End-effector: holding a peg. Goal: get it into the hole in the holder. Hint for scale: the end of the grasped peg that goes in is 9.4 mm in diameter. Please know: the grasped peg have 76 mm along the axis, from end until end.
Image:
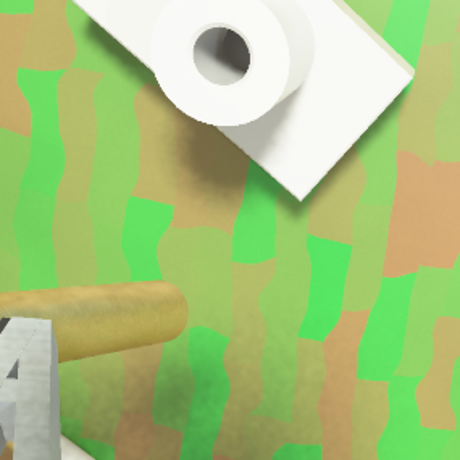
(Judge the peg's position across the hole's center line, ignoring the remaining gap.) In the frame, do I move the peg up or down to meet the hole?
up

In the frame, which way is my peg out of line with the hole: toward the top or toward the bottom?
bottom

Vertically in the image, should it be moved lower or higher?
Higher

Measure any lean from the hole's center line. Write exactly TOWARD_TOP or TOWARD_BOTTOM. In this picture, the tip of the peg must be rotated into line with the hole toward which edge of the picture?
TOWARD_TOP

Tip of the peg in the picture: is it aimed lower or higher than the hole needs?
lower

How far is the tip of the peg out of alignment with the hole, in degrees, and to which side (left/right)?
14.1 degrees, right

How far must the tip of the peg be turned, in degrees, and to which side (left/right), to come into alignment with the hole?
14.1 degrees, left

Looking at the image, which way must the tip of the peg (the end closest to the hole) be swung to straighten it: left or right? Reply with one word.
left

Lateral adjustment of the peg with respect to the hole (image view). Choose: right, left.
Right
